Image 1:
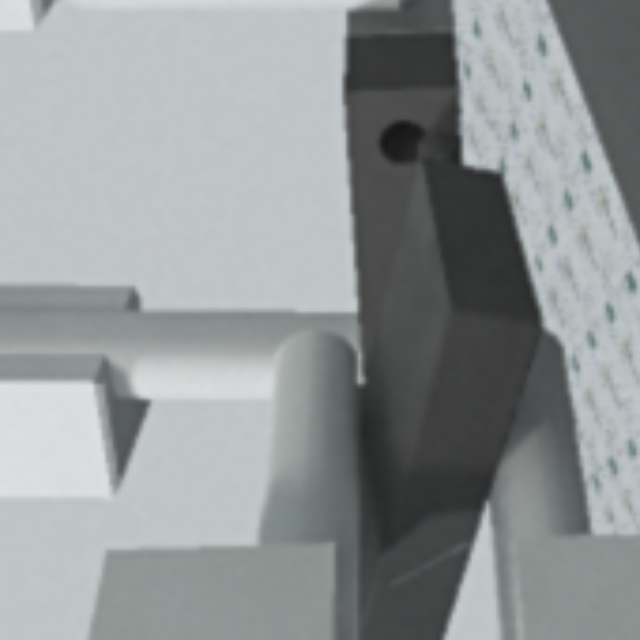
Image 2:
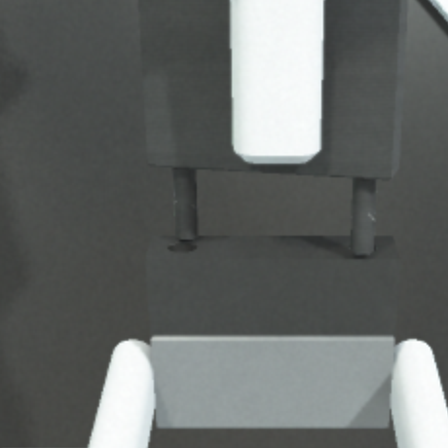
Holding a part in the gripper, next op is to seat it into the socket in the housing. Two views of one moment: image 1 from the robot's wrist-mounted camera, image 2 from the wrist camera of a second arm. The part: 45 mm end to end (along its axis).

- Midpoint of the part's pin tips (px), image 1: [400, 280]
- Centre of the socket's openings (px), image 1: [410, 277]
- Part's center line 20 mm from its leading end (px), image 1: [415, 374]
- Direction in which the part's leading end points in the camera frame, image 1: [-0.10, -0.54, 0.84]
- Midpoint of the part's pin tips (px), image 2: [272, 246]
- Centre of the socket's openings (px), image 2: [272, 247]
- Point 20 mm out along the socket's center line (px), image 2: [272, 141]
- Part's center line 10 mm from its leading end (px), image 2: [272, 193]
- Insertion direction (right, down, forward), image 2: [0.00, 0.87, 0.49]
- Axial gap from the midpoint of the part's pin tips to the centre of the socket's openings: 0.06 cm
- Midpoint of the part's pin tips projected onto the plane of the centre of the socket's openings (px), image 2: [272, 249]
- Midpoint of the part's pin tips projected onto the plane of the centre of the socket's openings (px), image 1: [400, 277]

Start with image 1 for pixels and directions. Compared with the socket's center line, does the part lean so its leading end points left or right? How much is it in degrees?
4 degrees left

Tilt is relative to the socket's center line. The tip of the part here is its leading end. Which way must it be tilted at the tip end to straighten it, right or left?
right

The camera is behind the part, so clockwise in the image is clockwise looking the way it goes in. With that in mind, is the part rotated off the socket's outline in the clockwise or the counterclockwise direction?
It's rotated off in the clockwise direction.

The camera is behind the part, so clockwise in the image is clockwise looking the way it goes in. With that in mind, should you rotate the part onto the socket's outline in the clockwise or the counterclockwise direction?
Rotate it in the counterclockwise direction.

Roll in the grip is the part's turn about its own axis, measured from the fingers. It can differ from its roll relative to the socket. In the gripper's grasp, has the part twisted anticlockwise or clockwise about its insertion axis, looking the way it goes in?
Clockwise

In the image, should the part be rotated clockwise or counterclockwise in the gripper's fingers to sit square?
counterclockwise

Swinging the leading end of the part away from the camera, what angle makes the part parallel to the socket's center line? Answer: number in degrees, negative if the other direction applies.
0

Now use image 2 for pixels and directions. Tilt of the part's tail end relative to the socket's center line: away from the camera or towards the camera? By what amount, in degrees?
4 degrees away
